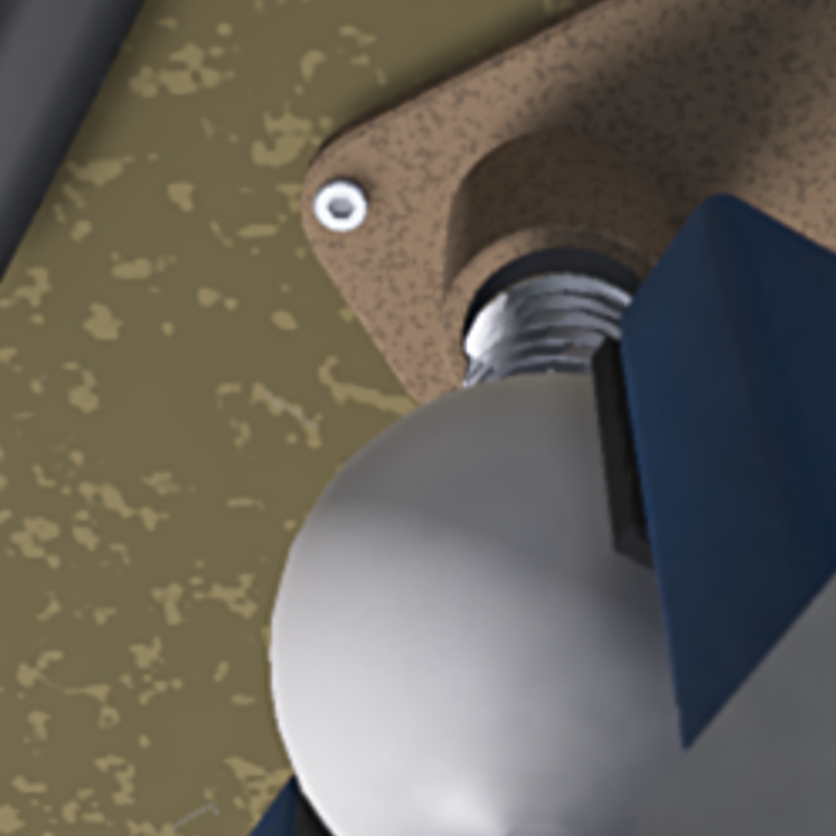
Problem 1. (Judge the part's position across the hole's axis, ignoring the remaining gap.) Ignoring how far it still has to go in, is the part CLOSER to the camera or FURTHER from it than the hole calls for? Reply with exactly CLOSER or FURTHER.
CLOSER
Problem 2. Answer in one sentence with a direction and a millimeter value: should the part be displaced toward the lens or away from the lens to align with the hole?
It should be displaced 1.4 mm away from the lens.
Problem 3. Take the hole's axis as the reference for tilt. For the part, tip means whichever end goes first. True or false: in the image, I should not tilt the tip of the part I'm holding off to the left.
False
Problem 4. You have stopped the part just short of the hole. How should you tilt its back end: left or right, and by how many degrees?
Right, 3°
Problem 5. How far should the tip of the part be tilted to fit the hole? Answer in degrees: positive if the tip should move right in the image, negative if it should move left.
-3°
